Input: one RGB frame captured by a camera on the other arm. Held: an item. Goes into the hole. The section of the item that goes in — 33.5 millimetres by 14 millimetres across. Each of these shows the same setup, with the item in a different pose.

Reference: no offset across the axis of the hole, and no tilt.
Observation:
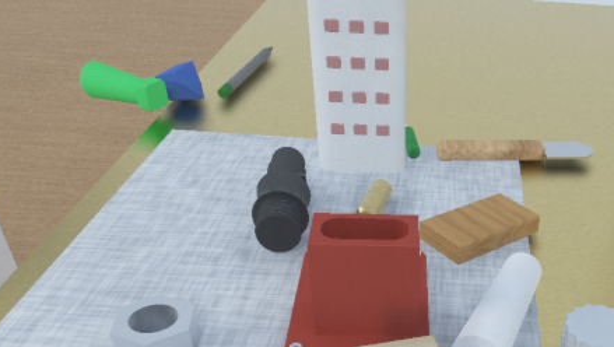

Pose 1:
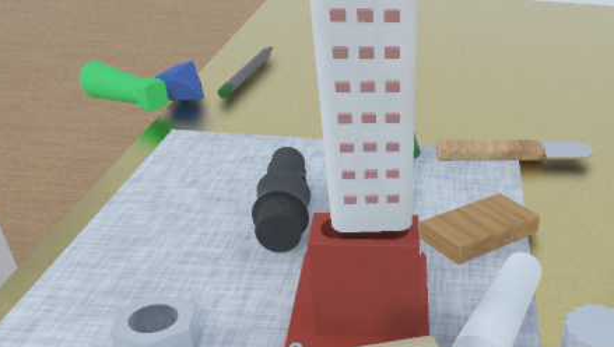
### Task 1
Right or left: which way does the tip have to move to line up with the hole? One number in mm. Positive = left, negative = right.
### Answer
3

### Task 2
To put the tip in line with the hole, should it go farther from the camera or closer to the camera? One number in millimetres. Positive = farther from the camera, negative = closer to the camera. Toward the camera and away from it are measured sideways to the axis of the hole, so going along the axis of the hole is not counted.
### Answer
1

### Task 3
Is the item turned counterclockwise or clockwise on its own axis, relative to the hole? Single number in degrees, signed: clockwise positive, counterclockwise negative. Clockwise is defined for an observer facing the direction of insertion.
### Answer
-5

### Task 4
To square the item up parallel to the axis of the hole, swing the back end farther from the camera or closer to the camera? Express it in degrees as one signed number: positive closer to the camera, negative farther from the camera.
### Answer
-11
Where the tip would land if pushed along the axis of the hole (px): (372, 229)

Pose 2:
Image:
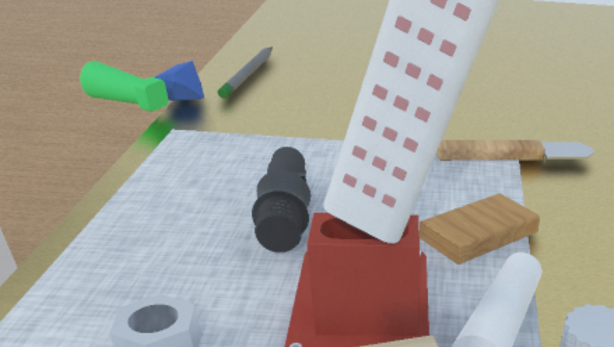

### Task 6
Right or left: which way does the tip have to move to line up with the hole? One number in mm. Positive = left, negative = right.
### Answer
-1

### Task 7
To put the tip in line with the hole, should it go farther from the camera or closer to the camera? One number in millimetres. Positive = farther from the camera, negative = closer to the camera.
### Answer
10

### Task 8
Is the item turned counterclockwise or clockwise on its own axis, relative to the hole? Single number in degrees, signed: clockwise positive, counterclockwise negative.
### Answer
19
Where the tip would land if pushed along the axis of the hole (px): (363, 240)

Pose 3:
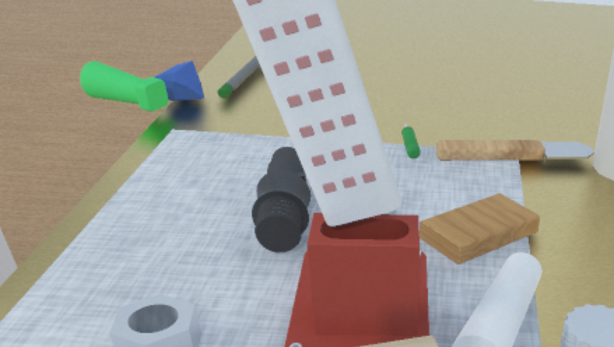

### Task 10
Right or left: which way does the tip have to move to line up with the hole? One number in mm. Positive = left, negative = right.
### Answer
0

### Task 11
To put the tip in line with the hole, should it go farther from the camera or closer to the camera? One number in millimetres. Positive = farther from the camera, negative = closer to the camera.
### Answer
-6

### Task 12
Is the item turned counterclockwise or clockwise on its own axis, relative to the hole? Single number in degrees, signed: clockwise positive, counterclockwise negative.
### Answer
0

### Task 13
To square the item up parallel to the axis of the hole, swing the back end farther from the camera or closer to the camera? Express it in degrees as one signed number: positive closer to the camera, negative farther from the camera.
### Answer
3
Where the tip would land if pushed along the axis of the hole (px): (364, 222)
